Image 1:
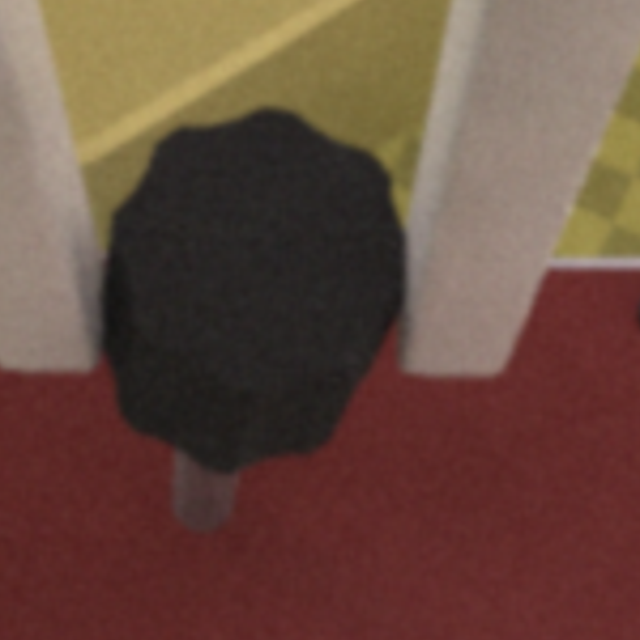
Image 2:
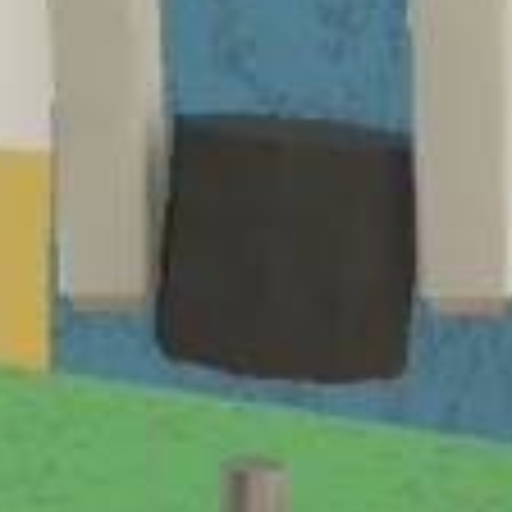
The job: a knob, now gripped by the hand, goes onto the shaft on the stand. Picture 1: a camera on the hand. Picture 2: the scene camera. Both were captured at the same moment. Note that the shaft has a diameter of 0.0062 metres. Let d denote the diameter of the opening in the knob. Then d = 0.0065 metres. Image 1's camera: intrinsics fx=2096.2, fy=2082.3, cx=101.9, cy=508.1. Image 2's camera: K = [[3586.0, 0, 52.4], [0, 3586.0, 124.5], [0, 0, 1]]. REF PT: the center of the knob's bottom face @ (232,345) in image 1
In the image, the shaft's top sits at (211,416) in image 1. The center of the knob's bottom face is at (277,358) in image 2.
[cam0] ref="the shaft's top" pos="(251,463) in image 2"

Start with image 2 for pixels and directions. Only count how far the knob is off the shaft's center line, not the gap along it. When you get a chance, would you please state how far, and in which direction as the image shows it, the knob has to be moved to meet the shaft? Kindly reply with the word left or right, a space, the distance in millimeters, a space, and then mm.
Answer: left 2.1 mm
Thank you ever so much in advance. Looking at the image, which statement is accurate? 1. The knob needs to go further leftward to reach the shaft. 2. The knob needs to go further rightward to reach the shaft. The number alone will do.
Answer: 1
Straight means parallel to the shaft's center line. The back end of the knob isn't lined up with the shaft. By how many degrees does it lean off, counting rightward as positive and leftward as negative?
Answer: +5°
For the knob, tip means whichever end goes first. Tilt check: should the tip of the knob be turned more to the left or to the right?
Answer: right
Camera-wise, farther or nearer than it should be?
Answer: Farther
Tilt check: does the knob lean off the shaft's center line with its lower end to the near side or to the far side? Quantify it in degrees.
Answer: Near side, 2°
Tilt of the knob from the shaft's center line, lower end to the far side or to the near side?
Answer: Near side
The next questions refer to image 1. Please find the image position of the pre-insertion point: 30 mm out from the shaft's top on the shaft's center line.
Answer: (222,307)
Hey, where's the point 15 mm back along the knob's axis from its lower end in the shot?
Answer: (254,277)
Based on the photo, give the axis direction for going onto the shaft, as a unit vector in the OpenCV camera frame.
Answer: [0.02, 0.23, 0.97]
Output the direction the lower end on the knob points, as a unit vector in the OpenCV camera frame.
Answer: [-0.05, 0.28, 0.96]
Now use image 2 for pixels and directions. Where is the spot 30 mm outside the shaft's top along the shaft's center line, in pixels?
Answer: (259,135)
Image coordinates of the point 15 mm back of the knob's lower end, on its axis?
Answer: (294,196)
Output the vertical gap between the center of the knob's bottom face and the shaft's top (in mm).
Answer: 8.9 mm
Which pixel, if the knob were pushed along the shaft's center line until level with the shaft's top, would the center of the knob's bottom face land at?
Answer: (275,454)
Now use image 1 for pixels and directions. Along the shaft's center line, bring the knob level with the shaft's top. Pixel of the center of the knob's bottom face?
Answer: (229,375)
